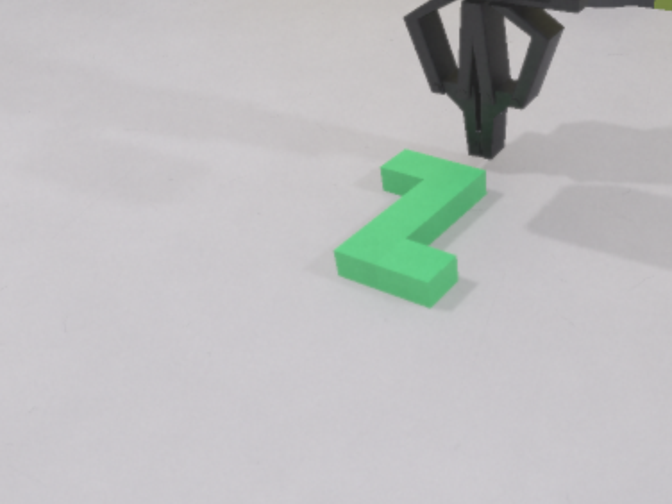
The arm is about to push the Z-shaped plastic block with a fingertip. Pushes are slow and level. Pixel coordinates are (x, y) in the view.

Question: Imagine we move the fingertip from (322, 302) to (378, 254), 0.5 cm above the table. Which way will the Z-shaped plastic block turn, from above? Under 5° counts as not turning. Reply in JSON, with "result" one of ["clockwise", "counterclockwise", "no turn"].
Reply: {"result": "no turn"}
